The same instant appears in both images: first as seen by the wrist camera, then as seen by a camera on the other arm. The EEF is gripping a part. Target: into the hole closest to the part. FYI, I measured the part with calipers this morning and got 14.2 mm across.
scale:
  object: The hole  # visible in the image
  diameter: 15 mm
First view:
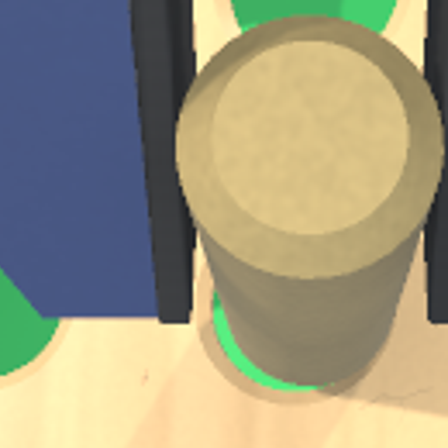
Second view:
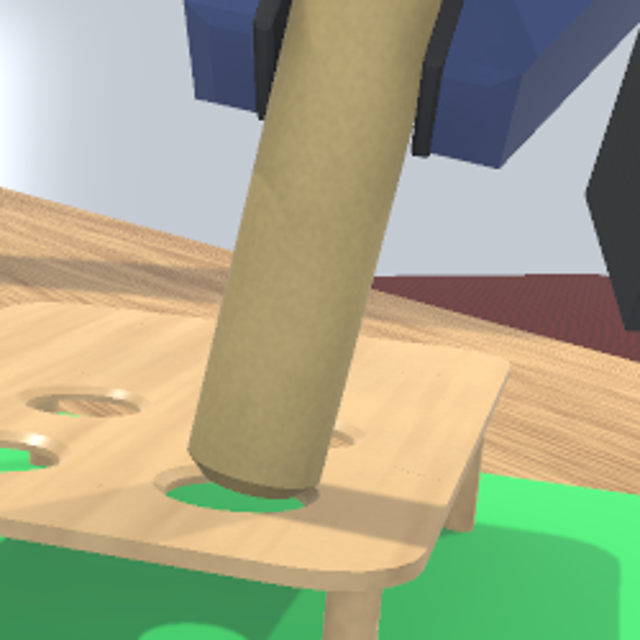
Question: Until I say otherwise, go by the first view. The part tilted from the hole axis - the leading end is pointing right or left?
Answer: left
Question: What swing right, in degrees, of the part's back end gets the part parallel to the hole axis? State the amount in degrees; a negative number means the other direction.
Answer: -9
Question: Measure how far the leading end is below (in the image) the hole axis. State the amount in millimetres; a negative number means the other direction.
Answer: 0.3
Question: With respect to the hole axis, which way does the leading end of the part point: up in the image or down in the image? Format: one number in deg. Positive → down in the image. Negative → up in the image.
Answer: 1
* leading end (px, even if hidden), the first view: (309, 305)
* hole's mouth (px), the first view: (294, 303)
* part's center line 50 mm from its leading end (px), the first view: (309, 179)
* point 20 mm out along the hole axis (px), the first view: (250, 268)
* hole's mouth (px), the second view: (235, 486)
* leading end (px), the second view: (249, 480)
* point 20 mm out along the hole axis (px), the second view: (250, 298)
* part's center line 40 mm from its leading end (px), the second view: (344, 97)
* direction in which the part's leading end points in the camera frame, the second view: [-0.21, 0.95, 0.25]
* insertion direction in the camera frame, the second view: [-0.06, 0.97, 0.22]
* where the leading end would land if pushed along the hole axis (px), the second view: (248, 489)
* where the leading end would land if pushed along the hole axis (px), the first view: (311, 306)
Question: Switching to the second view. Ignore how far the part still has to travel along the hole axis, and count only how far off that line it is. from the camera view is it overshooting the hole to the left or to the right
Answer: to the right
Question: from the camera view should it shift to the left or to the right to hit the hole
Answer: to the left
